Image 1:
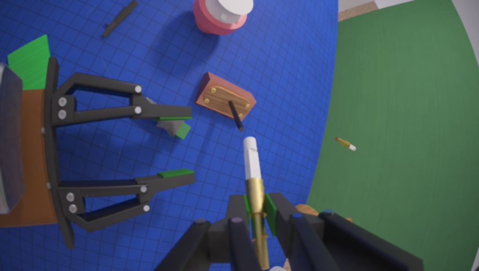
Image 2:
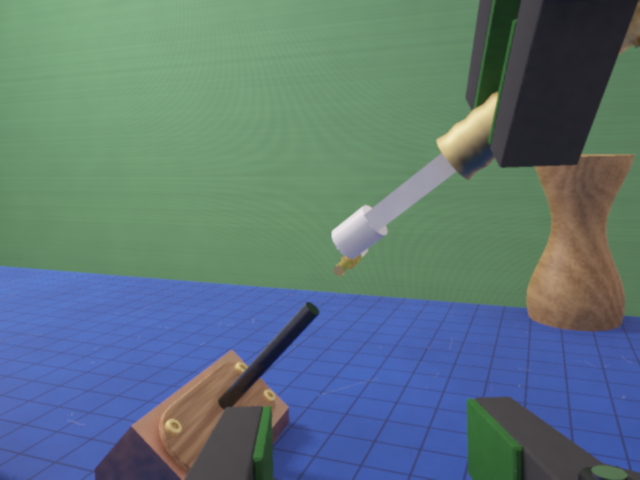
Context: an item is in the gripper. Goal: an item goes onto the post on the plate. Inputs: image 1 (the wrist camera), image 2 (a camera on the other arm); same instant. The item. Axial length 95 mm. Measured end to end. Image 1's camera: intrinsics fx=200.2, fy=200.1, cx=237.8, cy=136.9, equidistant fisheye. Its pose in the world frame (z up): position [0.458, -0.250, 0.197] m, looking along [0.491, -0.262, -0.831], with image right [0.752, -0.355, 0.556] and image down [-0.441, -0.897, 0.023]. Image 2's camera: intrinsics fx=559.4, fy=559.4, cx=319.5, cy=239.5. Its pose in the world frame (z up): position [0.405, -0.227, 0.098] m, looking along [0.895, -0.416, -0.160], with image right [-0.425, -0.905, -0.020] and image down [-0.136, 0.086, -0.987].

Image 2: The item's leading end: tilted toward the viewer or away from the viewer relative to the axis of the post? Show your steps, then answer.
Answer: If it were straight, the item would be seen about 73° from end-on
It's seen about 65° from end-on
Its rear end leans 73 - 65 = 8° toward the viewer, so its leading end points away from the viewer
Final answer: away
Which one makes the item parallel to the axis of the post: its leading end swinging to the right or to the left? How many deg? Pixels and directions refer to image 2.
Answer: 9 degrees right
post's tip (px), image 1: [241, 129]
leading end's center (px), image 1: [249, 140]
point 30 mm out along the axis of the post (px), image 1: [251, 154]
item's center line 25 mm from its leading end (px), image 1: [252, 166]
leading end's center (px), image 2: [343, 244]
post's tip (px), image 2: [312, 308]
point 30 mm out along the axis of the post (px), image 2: [380, 234]
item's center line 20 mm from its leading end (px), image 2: [398, 201]
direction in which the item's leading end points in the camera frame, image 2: [-0.69, 0.56, 0.45]
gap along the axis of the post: 21.5 mm
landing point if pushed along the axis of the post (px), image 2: [295, 297]
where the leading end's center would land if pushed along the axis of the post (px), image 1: [242, 124]
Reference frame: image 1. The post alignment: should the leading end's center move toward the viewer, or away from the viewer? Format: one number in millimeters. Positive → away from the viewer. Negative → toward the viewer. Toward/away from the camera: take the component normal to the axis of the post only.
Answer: 5.7
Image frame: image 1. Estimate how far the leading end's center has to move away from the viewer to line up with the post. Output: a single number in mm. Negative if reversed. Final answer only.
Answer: 5.7
